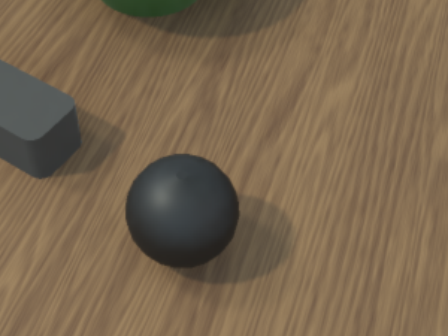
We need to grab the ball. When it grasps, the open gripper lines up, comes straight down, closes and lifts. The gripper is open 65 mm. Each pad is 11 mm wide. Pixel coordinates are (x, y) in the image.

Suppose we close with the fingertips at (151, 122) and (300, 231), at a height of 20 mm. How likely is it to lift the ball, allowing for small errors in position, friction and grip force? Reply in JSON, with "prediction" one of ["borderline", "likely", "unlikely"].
{"prediction": "unlikely"}
